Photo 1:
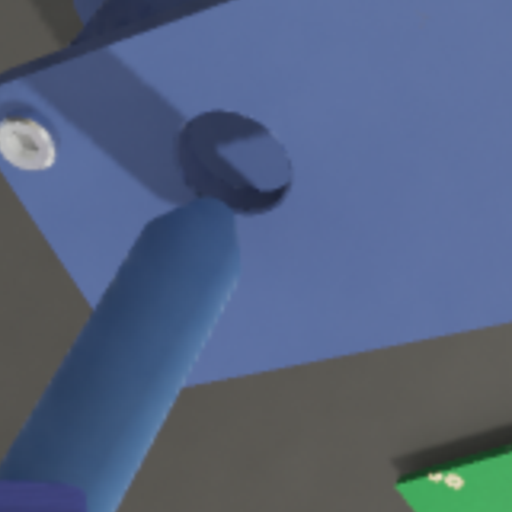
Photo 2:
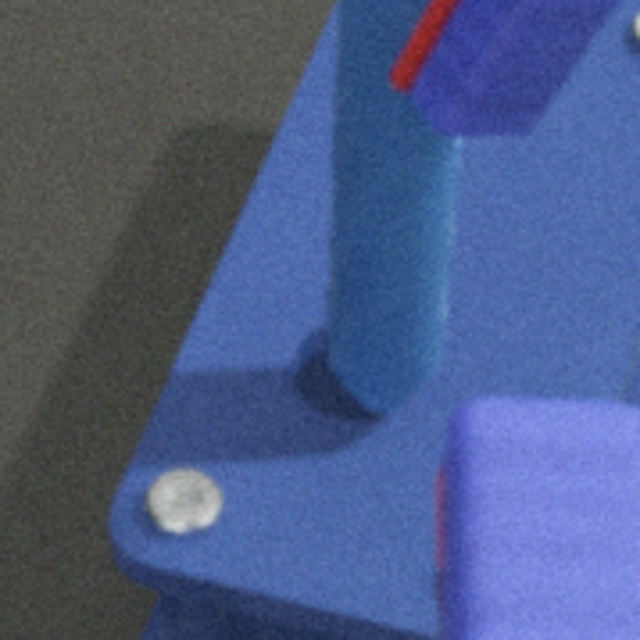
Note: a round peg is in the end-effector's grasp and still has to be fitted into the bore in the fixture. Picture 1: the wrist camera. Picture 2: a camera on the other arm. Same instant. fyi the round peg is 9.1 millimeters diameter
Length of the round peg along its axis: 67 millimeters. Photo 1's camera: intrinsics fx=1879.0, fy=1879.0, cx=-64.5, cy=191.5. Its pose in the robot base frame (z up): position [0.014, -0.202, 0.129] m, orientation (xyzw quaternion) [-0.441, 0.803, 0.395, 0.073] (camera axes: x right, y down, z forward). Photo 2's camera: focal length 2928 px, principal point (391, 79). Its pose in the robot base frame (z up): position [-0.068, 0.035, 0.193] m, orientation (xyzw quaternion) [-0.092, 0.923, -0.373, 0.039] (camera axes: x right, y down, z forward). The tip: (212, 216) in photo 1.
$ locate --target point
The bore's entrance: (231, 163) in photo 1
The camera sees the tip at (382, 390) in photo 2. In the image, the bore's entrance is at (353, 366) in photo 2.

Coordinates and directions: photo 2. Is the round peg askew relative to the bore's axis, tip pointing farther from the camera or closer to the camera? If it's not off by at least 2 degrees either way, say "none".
none

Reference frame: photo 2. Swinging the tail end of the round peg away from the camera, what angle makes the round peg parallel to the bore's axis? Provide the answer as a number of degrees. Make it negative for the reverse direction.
2
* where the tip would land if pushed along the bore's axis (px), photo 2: (382, 406)
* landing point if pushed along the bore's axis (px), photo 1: (221, 203)
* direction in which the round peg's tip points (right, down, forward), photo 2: [-0.04, 0.68, 0.74]

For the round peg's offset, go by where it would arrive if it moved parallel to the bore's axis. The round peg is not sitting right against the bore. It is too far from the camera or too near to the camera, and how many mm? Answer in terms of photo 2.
Too near to the camera, by 4 mm.

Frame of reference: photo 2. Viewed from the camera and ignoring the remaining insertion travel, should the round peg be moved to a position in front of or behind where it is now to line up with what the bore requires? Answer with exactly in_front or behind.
behind
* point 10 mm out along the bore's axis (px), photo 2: (351, 286)

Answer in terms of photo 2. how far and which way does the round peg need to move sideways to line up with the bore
2 mm left
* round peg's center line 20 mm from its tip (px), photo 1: (122, 373)
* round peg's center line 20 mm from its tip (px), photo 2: (391, 228)
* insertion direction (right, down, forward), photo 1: [0.47, -0.57, 0.68]

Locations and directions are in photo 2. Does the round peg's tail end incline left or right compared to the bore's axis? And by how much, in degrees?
2 degrees right

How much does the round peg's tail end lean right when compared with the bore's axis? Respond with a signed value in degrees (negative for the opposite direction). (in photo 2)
2

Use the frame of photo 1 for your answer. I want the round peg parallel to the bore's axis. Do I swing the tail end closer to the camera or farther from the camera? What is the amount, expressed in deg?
2 degrees closer

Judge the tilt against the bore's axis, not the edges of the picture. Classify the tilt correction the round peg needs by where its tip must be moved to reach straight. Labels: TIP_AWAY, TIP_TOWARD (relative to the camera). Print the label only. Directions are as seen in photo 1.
TIP_AWAY
